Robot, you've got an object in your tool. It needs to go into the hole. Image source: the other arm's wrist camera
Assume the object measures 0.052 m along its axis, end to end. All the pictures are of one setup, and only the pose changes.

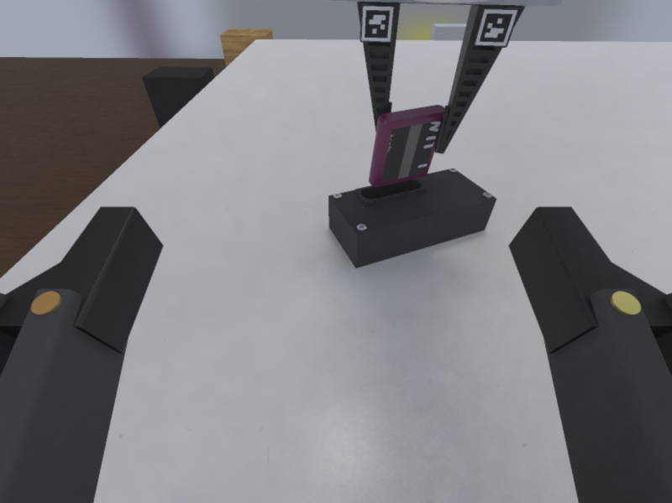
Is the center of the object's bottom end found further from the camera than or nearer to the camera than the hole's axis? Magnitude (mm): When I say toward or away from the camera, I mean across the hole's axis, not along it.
nearer, 5.6 mm
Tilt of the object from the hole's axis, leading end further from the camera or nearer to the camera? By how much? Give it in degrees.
further, 9.1°
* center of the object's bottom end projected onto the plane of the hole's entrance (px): (395, 192)
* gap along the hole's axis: 12.6 mm

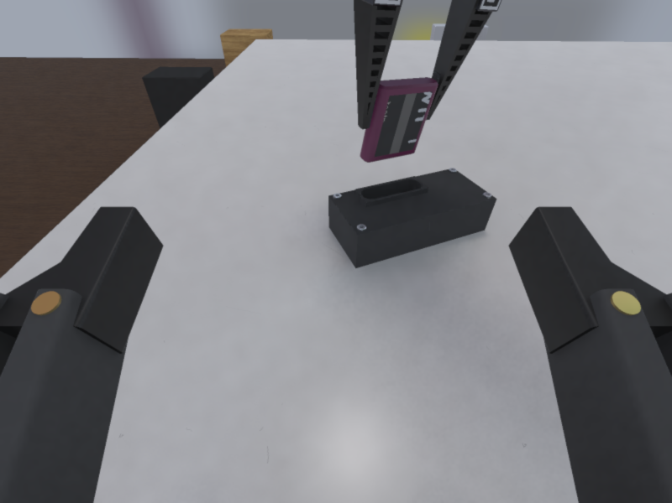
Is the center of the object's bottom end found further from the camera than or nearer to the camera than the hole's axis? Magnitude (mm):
further, 1.4 mm
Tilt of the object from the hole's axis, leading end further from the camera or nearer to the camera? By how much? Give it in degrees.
further, 3.1°
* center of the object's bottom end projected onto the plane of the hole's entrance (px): (384, 186)
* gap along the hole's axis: 26.9 mm

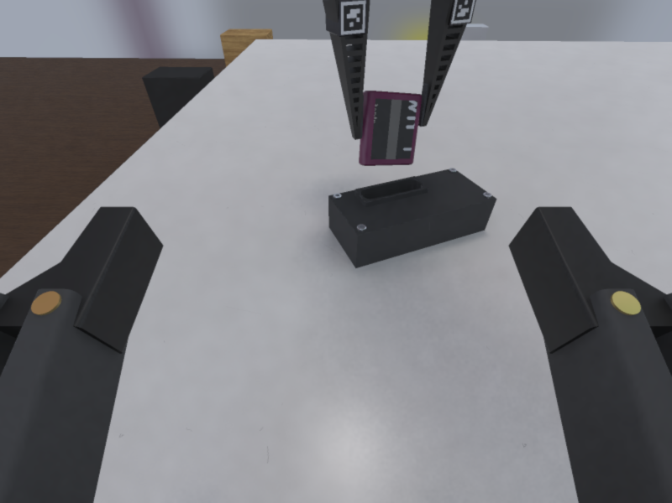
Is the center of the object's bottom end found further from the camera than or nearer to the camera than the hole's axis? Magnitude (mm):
further, 13.3 mm
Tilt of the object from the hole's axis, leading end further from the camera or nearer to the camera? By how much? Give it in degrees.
nearer, 18.9°
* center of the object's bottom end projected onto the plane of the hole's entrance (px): (384, 179)
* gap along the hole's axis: 13.3 mm
